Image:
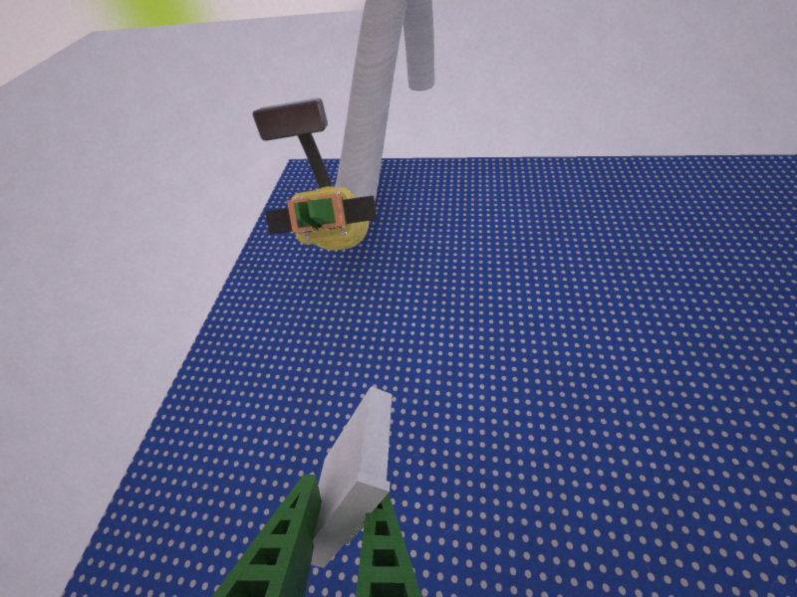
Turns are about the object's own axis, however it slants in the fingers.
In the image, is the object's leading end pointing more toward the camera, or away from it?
away

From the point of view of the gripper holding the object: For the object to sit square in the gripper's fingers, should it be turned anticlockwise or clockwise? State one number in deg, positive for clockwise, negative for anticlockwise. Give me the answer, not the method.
-28
